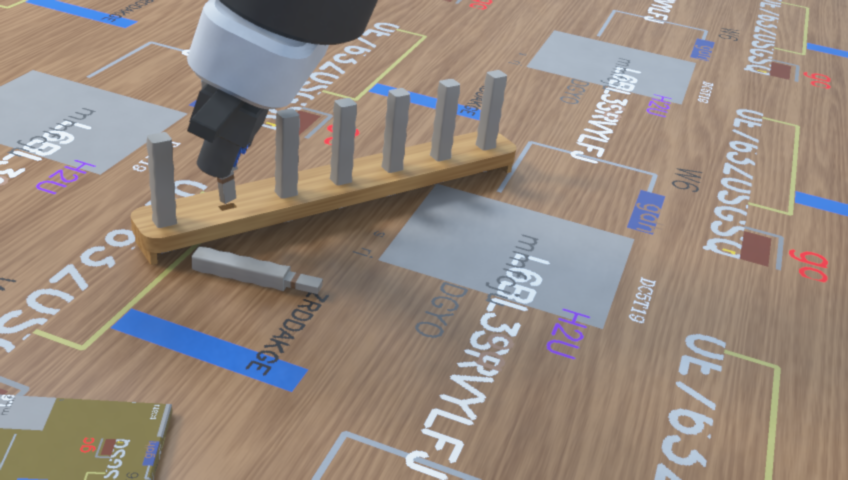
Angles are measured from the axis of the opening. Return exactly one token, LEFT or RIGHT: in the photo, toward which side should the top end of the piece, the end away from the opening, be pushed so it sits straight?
RIGHT
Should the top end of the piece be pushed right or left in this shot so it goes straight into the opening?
Right.
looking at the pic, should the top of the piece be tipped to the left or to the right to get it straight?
right
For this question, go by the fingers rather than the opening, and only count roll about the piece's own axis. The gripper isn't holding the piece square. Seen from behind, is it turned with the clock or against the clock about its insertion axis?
It's turned with the clock.
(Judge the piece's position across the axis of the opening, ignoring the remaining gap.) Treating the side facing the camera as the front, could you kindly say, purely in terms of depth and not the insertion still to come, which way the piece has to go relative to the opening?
Toward the back
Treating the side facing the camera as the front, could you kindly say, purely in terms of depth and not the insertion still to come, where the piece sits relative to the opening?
In front of it
